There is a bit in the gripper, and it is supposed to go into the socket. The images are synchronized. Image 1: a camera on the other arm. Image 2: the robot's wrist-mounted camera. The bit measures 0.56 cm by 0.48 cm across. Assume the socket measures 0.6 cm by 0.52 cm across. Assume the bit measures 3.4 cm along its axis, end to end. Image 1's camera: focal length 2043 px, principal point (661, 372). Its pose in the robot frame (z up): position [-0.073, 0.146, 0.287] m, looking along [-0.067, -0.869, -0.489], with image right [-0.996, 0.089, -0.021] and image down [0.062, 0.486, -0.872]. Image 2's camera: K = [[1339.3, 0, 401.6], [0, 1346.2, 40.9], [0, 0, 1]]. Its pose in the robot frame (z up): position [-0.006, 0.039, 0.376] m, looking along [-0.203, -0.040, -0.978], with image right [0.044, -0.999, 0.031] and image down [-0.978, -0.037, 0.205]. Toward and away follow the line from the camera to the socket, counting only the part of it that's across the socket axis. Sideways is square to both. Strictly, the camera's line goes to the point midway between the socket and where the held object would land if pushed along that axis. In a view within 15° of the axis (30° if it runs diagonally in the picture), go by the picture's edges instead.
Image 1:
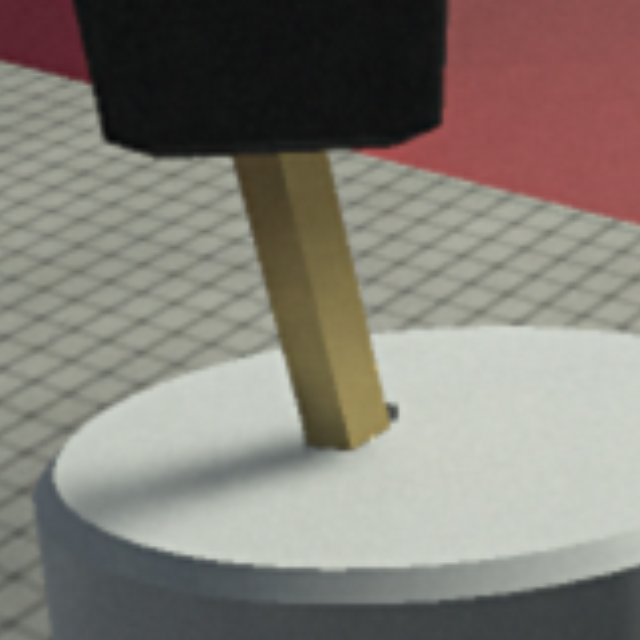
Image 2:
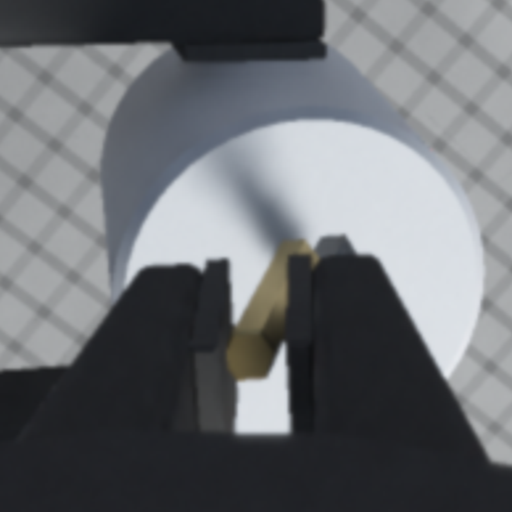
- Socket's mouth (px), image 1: (355, 415)
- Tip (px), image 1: (347, 427)
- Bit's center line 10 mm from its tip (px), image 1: (311, 280)
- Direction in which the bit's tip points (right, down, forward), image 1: [0.11, 0.82, 0.57]
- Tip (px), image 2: (296, 259)
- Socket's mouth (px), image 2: (333, 255)
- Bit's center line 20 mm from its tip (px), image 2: (271, 311)
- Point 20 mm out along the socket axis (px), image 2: (370, 324)
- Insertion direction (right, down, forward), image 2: [-0.24, -0.21, 0.95]
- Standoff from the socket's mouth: 0.8 mm
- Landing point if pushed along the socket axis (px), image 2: (295, 256)
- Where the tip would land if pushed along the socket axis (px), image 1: (348, 440)
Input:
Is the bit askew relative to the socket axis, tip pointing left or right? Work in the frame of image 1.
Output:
Right
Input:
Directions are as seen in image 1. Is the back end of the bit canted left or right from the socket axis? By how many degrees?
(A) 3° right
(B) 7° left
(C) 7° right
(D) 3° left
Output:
B
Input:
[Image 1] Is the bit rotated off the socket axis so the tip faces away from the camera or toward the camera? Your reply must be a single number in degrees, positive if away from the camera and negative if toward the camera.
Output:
17
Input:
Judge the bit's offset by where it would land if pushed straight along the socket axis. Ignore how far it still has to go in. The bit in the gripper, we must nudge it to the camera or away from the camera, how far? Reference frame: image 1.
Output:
Away from the camera, 4.5 mm.
